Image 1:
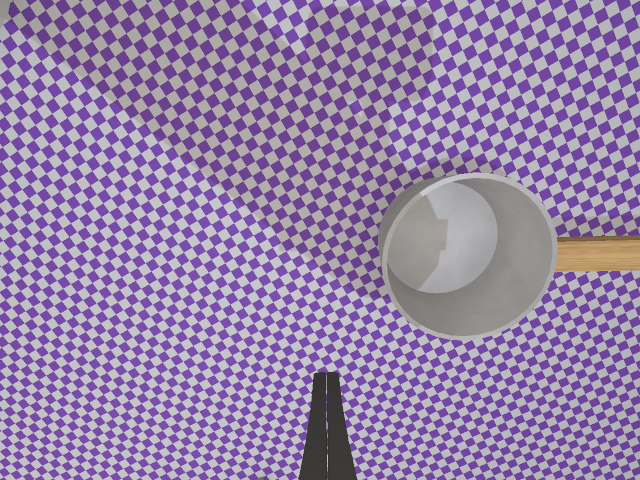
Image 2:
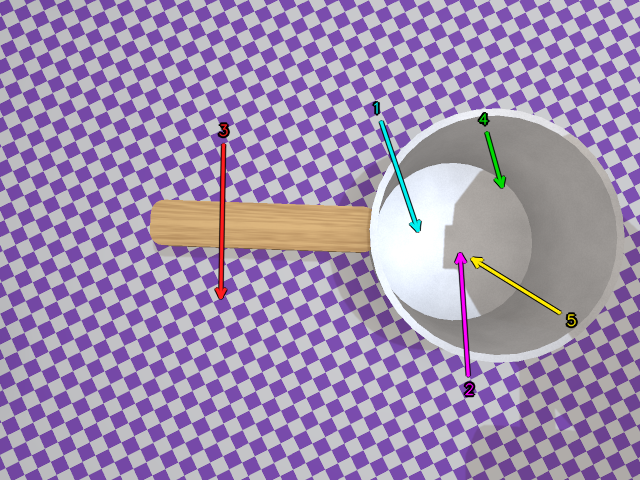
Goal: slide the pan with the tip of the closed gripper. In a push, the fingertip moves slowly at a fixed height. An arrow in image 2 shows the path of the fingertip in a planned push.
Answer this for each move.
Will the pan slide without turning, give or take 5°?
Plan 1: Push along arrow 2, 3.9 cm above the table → Yes
